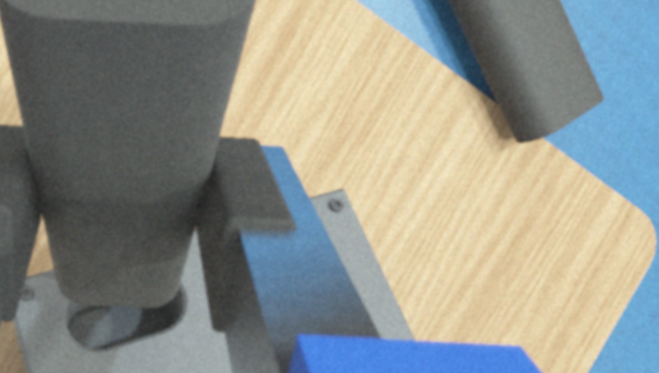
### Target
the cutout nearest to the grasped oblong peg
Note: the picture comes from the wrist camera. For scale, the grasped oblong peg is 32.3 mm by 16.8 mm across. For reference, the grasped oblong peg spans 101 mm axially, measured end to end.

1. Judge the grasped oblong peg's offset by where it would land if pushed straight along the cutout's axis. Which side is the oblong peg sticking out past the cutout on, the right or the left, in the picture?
left
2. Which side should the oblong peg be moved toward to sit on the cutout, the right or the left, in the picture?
right
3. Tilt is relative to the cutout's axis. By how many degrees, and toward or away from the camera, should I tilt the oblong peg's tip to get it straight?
2 degrees, away from the camera.
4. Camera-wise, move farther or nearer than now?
Nearer
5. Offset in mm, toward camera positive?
-5 mm
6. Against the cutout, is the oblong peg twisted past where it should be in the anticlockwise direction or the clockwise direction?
clockwise
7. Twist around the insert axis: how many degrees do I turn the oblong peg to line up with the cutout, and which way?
20°, counterclockwise
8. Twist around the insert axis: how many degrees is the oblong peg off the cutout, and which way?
20°, clockwise
